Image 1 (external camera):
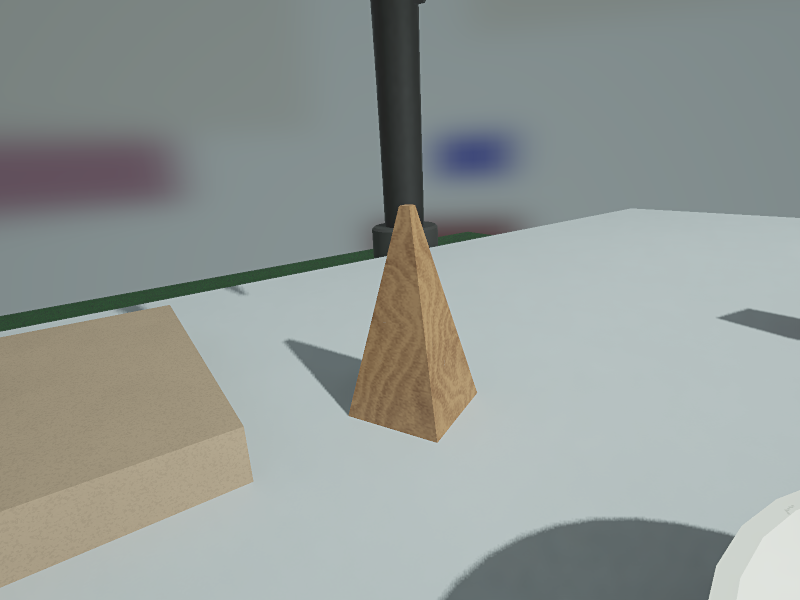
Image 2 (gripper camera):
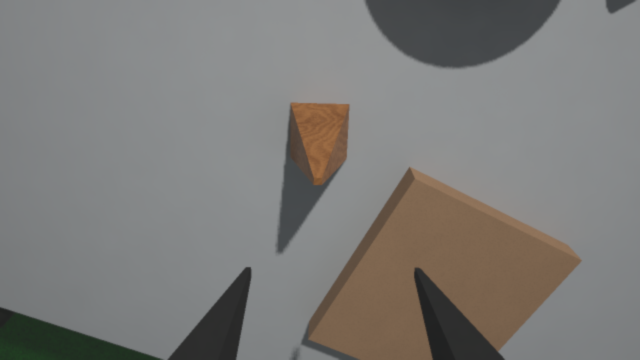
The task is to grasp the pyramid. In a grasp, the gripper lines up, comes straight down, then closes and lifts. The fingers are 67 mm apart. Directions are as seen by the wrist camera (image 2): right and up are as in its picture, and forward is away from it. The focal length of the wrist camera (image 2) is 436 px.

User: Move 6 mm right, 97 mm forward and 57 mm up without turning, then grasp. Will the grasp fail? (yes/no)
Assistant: no
